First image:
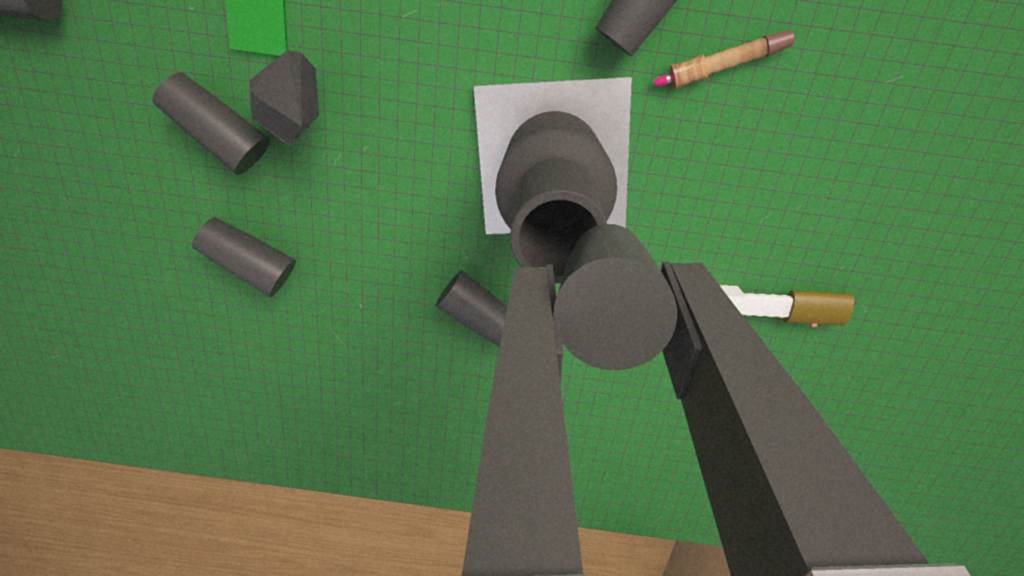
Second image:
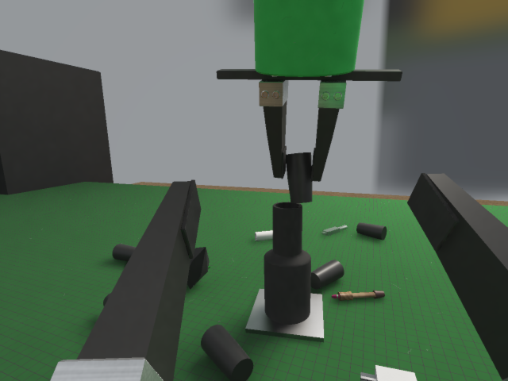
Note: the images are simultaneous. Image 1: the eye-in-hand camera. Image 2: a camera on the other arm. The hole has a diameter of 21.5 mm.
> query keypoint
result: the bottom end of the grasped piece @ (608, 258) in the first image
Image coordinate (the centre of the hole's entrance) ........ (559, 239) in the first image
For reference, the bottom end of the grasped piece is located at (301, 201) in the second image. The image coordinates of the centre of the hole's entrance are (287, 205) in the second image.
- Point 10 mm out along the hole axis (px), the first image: (560, 253)

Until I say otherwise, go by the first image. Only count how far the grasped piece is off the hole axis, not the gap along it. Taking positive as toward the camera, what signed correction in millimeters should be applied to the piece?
+6 mm

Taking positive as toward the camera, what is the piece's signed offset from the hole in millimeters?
-6 mm
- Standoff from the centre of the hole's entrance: 4 mm
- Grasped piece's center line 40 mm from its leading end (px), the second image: (298, 155)
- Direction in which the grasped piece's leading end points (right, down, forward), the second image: [0.08, 1.00, 0.05]
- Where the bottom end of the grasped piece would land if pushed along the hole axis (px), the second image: (301, 206)
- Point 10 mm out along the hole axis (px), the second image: (287, 194)

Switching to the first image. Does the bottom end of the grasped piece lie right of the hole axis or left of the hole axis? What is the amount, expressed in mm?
Right, 11 mm

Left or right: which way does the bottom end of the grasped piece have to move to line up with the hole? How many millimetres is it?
Left, 11 mm
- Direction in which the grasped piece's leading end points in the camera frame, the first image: [0.15, -0.31, 0.94]

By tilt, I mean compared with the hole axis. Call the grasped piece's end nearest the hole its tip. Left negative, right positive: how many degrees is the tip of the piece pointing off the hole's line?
4°
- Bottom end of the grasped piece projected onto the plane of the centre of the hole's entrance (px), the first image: (606, 252)
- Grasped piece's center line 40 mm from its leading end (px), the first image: (613, 314)

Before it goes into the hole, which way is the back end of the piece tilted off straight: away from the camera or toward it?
The back end is tilted 8° toward the camera.

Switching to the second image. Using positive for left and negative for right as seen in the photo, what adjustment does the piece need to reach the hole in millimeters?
+12 mm
